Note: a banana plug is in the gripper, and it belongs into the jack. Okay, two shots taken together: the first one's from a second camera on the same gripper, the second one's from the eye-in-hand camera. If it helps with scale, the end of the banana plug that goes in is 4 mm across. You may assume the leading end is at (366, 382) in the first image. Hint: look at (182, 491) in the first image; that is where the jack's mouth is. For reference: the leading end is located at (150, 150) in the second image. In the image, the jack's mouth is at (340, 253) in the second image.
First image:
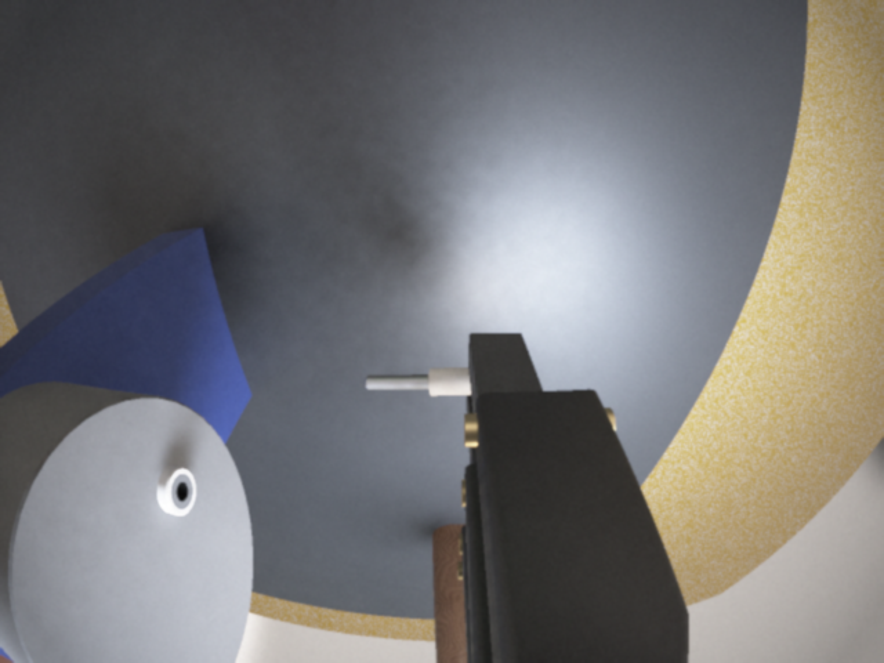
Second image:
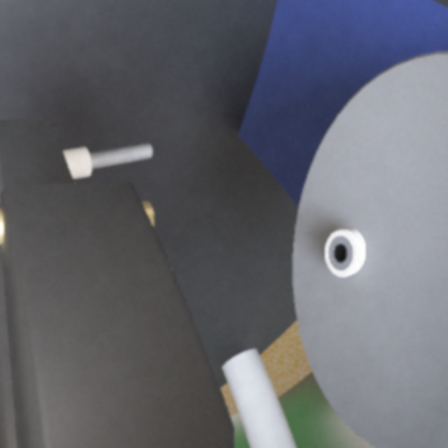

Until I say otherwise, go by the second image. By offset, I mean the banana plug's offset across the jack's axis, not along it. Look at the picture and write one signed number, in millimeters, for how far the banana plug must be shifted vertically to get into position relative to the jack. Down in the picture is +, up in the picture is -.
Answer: +31.3 mm
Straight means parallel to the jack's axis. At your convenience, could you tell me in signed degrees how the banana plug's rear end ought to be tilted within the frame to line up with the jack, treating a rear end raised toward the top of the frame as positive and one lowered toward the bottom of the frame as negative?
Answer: +7°
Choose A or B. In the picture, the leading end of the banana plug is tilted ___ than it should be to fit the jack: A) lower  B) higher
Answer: B
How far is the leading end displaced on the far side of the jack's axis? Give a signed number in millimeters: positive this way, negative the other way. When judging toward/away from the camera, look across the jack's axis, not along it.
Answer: 29.4
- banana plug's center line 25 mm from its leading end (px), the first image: (457, 381)
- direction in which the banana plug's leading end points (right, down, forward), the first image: [-0.99, 0.04, 0.11]
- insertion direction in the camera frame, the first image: [-1.00, 0.00, -0.02]
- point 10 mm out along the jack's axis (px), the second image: (315, 261)
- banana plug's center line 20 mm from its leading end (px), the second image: (78, 163)
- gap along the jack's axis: 37.1 mm
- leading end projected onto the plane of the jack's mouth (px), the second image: (256, 145)
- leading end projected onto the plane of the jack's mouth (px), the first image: (249, 378)
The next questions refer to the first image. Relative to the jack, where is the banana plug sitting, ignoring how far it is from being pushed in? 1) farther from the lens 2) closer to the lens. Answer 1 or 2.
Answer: 1
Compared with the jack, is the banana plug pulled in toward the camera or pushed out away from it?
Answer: Pushed out
